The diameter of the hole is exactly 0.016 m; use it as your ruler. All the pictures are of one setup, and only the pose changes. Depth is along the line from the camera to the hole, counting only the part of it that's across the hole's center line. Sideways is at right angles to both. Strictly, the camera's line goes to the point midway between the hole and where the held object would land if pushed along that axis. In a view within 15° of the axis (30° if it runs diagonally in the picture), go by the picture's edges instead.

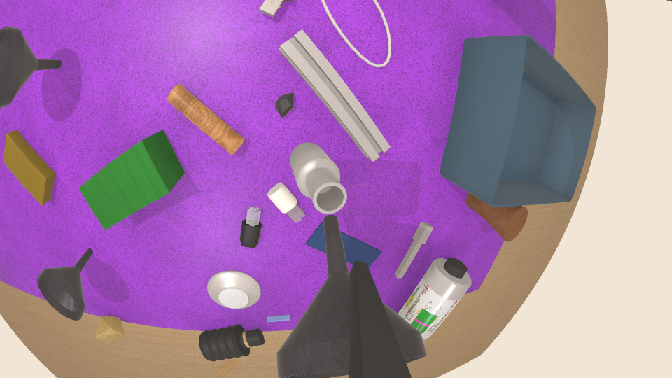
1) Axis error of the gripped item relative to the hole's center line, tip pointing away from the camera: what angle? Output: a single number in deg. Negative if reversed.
-15

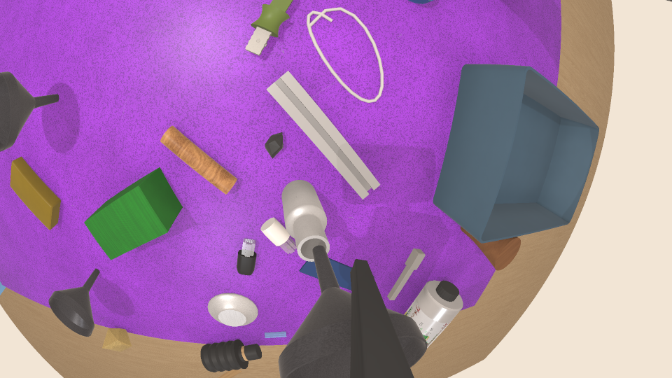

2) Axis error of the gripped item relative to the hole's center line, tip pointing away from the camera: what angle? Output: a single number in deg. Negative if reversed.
-2

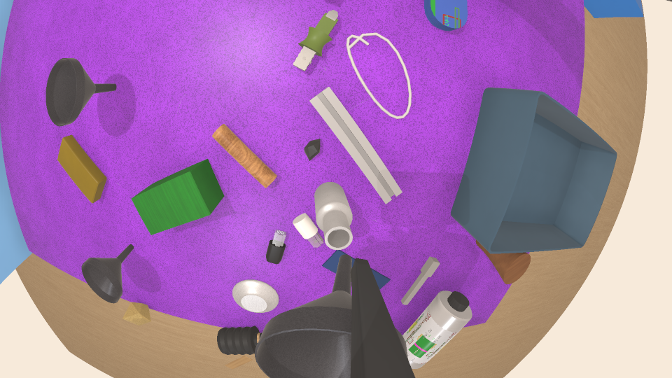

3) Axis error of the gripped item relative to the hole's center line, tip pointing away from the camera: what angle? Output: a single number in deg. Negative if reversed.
5

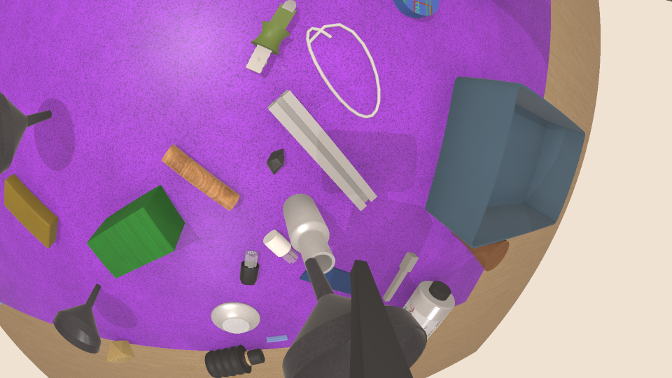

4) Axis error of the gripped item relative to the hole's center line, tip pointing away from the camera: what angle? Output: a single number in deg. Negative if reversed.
5

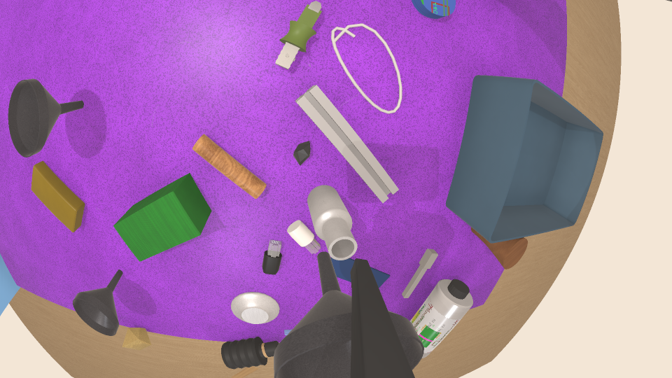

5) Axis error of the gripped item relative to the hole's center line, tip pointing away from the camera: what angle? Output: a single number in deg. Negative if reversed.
2

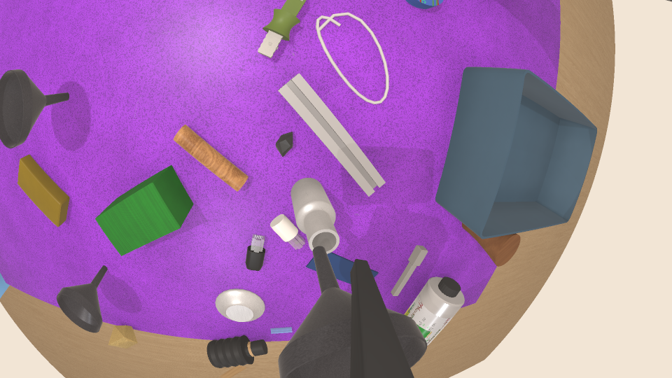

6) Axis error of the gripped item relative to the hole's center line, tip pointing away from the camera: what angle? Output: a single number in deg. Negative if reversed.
-2

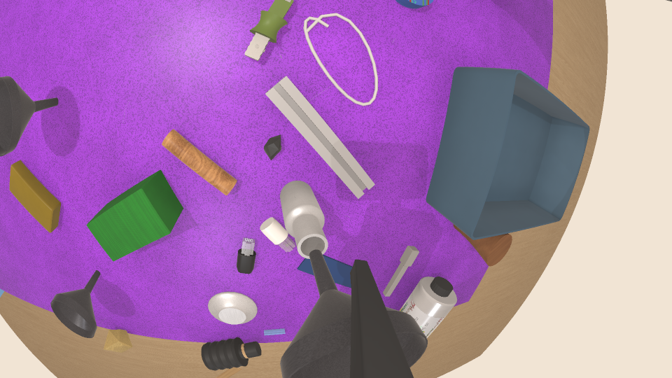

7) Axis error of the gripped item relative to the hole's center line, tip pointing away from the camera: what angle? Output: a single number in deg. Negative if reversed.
0

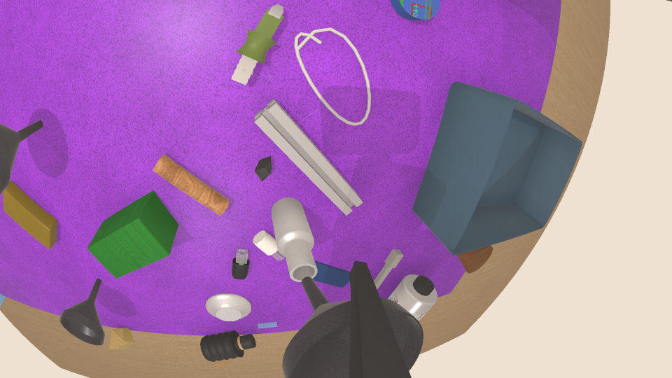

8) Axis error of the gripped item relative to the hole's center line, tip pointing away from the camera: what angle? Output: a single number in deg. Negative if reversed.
22
